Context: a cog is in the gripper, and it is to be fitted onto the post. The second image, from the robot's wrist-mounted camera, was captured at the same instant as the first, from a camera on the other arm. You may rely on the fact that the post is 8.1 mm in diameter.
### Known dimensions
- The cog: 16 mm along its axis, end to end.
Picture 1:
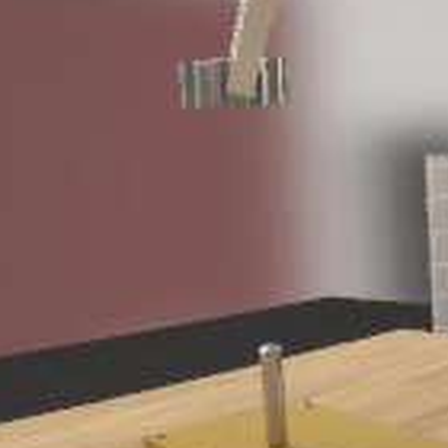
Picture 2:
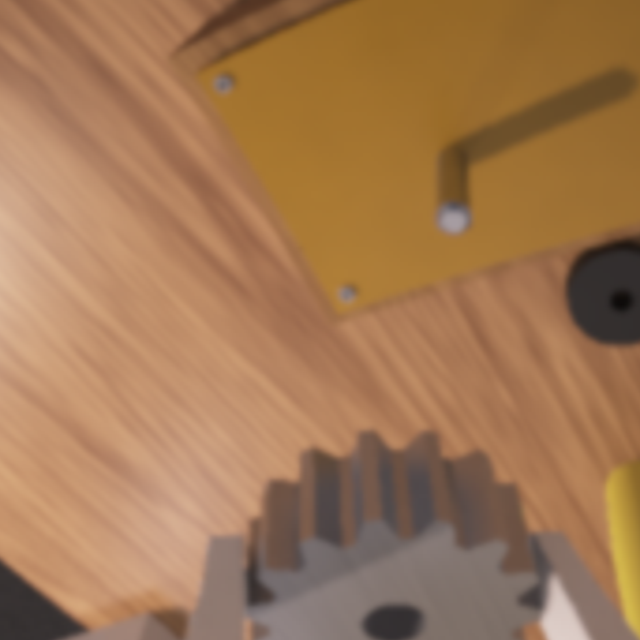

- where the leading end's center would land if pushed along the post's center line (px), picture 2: [414, 247]
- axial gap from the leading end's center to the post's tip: 88.3 mm

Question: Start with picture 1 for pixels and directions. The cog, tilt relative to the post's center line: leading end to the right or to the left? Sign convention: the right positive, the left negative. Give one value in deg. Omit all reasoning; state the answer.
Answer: -0.2
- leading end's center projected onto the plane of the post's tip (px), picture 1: [248, 343]
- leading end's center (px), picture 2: [387, 534]
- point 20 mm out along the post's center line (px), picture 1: [266, 291]

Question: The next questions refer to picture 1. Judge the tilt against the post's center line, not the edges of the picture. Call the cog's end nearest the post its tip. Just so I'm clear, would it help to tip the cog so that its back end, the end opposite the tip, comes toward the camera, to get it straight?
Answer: No

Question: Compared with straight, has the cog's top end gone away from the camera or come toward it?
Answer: Toward
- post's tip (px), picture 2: [453, 221]
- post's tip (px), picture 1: [270, 345]
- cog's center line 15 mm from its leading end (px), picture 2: [394, 618]
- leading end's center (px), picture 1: [234, 103]
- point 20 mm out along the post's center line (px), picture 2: [454, 264]

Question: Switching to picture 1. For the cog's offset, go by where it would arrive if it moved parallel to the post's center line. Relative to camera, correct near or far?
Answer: Near

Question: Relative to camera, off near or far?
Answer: Far
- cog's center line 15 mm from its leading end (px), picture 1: [232, 62]

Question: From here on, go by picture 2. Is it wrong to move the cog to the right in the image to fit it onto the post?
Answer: No

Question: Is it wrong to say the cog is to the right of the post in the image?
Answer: Yes
